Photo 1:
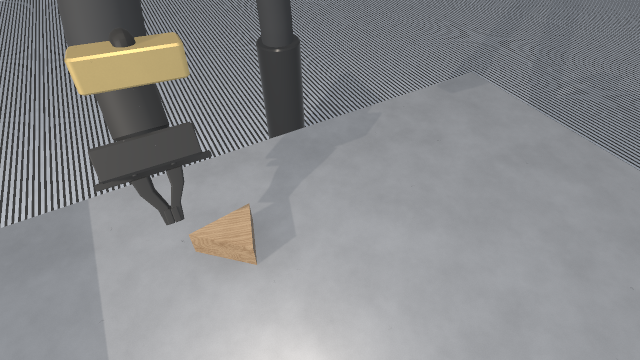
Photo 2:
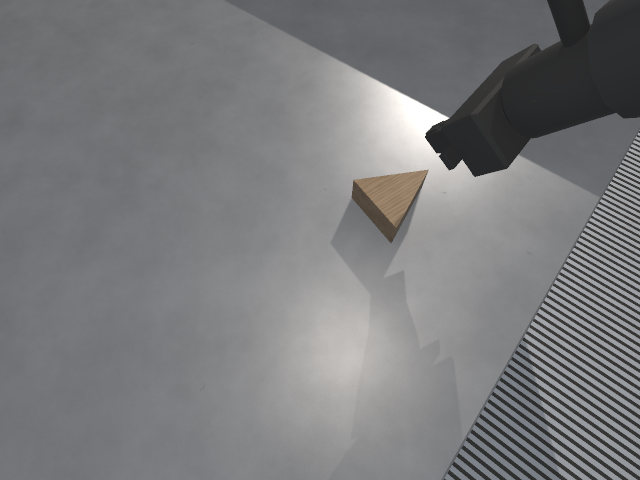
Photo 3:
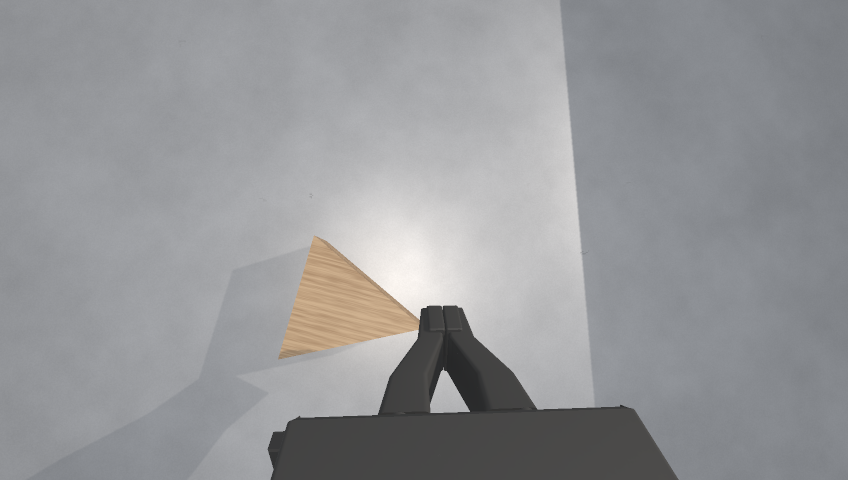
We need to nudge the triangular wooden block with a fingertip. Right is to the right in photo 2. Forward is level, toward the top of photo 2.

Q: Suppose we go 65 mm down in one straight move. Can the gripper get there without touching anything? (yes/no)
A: no
